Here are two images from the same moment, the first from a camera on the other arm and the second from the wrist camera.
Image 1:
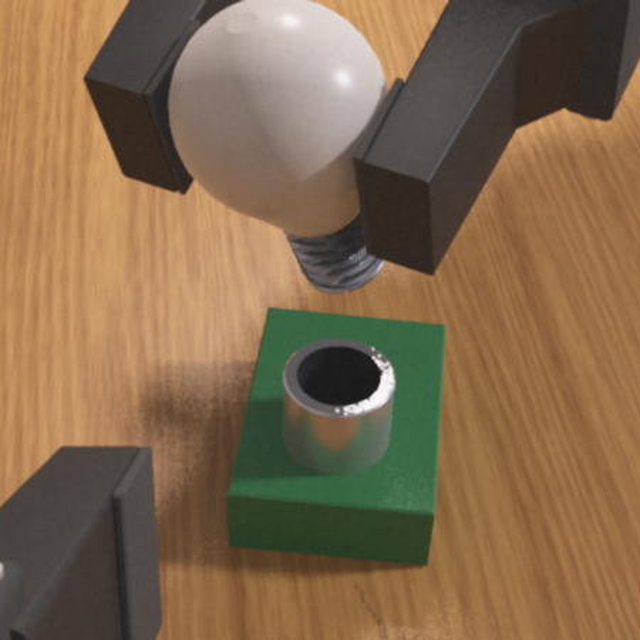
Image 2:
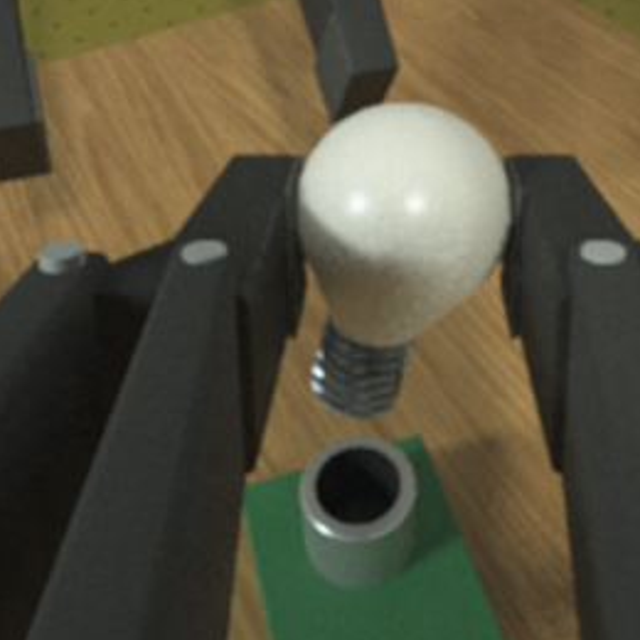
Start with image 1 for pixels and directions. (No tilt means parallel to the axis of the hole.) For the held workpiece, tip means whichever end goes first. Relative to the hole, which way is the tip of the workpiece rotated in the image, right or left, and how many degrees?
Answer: Right, 19 degrees
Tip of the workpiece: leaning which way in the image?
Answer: Right
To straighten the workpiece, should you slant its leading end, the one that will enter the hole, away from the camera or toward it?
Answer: toward
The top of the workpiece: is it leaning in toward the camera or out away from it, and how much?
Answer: In toward the camera, 8 degrees
